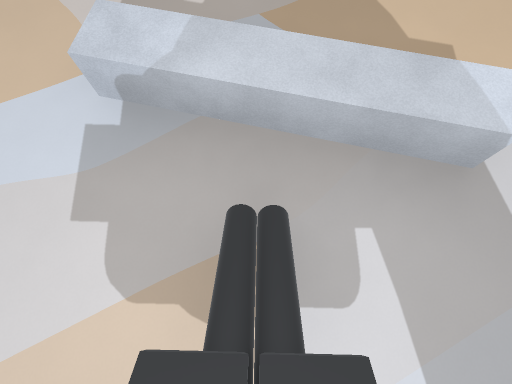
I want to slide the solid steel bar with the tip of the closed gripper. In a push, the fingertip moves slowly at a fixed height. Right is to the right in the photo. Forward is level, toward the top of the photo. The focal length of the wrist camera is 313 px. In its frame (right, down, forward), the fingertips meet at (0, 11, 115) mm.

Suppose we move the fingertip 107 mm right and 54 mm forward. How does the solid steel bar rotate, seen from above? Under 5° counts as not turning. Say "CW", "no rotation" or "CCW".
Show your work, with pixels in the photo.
The push goes from (257, 222) to (505, 100).
In the photo, it goes mostly right.
The center of mass is at (286, 84). Projected to the push's height, it's at (285, 90).
The push's line passes below the center of mass.
Pushing right, below the center of mass, turns it counterclockwise.
Answer: CCW

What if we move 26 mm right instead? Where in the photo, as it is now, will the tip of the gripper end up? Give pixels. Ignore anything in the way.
(328, 222)

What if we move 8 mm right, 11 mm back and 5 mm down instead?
(277, 255)

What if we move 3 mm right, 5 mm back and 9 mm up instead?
(264, 229)
